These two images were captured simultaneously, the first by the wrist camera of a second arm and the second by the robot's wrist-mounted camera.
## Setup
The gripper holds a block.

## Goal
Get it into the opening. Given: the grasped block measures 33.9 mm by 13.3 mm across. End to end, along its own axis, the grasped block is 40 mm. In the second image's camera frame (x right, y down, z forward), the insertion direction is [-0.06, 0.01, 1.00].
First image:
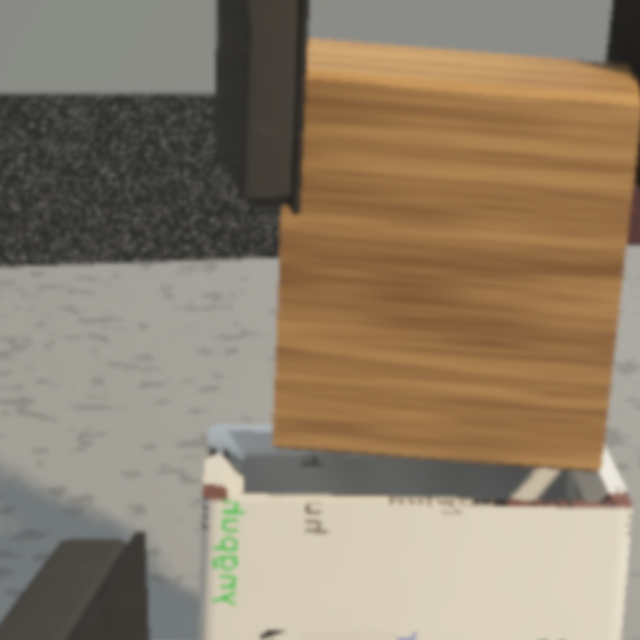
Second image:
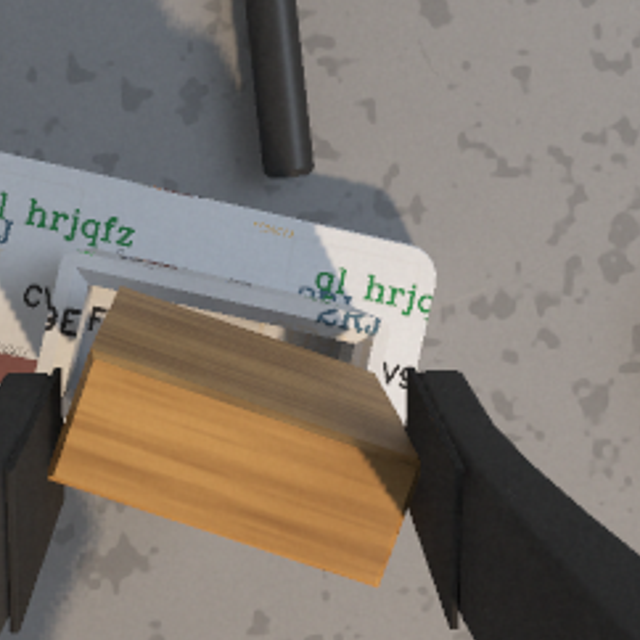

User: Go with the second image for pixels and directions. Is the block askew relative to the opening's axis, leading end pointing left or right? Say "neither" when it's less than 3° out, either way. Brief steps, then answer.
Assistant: Leading end at (230, 377)
30 mm back along its center line: (234, 442)
If it were straight, that would be at (241, 410)
The difference has a component of 7.1 px left
At about 9.69 px/mm, that's 7.1 / 9.69 = 0.7 mm
Its tail end leans asin(0.7 / 30) = 1° that way, so its leading end points right
So: neither
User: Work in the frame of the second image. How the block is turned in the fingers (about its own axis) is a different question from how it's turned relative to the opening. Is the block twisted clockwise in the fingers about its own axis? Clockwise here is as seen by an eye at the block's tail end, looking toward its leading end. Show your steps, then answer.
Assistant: Across its leading end, its midline runs from (108, 336) to (350, 418)
Square in the fingers, that would run from (101, 378) to (358, 376)
So it's rolled about 20° clockwise
So: Yes
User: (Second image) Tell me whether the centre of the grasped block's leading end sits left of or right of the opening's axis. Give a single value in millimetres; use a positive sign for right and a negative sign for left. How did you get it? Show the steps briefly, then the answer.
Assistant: Leading end at (230, 377), opening at (210, 372)
Gap along the axis ≈ 3.2 mm
Pushed straight in, it lands at (229, 374)
Its miss has a component of 19.7 px right
Scale that way ≈ 7.74 px/mm
Offset = 19.7 / 7.74 = 2.5 mm
So: 2.5
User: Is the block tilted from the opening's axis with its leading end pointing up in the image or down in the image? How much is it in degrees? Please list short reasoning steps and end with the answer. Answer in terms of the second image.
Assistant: Leading end at (230, 377)
30 mm back along its center line: (234, 442)
If it were straight, that would be at (241, 410)
The difference has a component of 31.9 px down in the image
At about 9.71 px/mm, that's 31.9 / 9.71 = 3.3 mm
Its tail end leans asin(3.3 / 30) = 6° that way, so its leading end points up in the image
So: 6° up
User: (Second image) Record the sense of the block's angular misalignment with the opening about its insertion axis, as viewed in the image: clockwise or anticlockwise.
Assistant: clockwise
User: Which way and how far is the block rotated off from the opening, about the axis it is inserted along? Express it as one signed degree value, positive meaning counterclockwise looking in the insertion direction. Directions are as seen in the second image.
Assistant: -7°
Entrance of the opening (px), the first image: (413, 464)
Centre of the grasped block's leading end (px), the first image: (439, 435)
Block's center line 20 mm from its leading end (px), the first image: (452, 259)
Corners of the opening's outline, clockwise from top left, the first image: (244, 436), (569, 444), (591, 494), (242, 486)
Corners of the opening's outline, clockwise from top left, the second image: (87, 285), (356, 344), (331, 459), (60, 400)
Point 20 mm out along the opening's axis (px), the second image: (213, 392)
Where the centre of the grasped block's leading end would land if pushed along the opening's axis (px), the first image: (437, 464)
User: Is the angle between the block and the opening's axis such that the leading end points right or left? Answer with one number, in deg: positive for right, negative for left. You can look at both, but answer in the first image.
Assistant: -1
